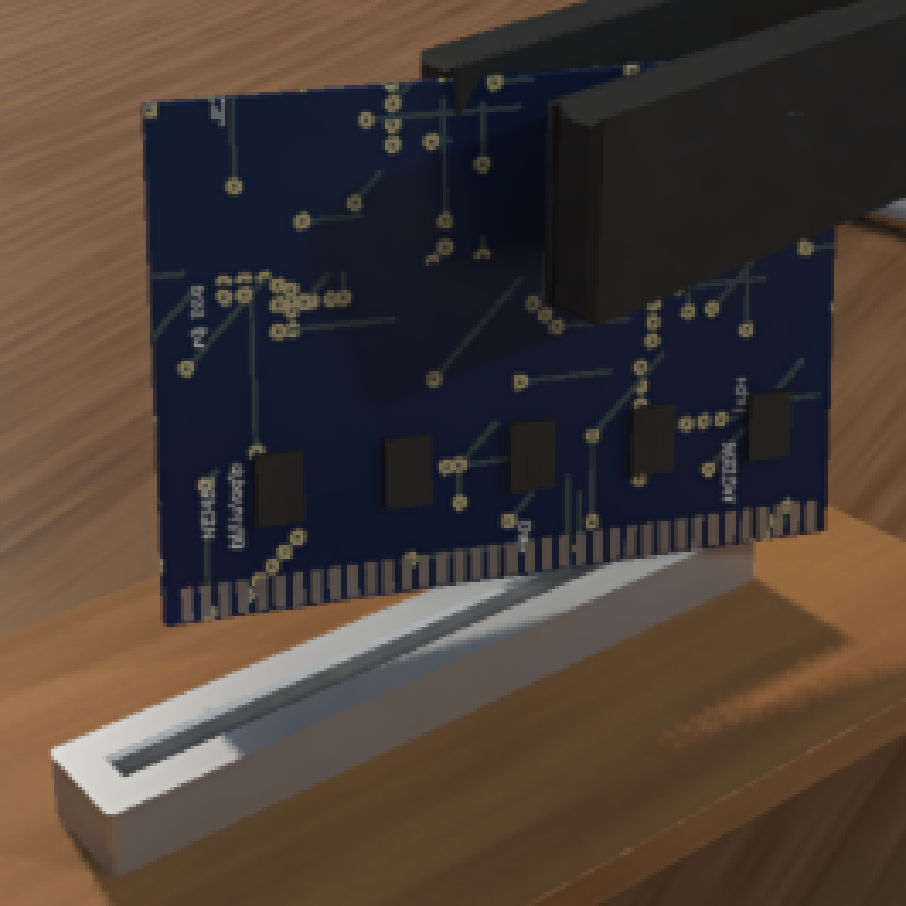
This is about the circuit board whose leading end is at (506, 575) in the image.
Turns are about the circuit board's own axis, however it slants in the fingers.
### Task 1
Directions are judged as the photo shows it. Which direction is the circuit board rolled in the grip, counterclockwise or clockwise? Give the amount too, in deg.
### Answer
17 degrees clockwise

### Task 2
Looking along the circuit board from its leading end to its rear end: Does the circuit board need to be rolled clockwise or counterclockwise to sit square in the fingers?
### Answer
Clockwise

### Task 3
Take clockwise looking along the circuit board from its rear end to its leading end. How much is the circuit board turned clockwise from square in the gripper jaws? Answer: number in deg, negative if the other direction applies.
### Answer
+17

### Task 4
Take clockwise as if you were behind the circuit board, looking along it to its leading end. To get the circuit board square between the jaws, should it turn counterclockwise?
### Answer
Yes
